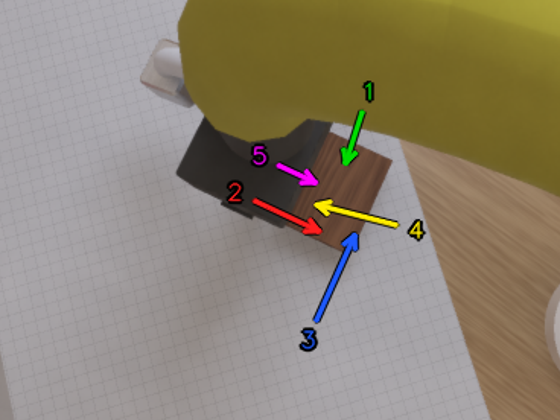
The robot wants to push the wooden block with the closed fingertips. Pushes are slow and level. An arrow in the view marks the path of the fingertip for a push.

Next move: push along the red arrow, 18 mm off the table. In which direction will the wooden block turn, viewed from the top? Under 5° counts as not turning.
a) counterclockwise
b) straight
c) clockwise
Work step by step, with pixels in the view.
The push goes from (254, 201) to (318, 230).
In the view, it goes mostly right.
The center of mass is at (336, 192).
The push's line passes below the center of mass.
Pushing right, below the center of mass, turns it counterclockwise.
Answer: a
